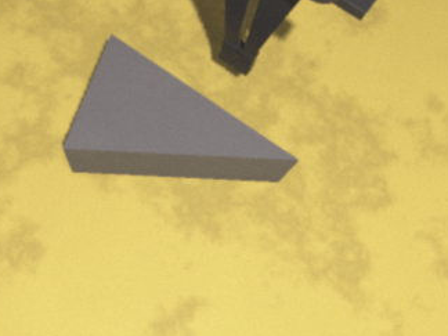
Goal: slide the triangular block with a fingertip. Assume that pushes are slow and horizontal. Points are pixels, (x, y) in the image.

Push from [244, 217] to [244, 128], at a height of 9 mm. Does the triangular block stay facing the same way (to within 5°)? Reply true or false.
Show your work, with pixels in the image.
In the image, it goes mostly up.
The center of mass is at [155, 127]. Projected to the push's height, it's at [154, 135].
The push's line passes right of the center of mass.
Pushing up, right of the center of mass, turns it counterclockwise.
Answer: false
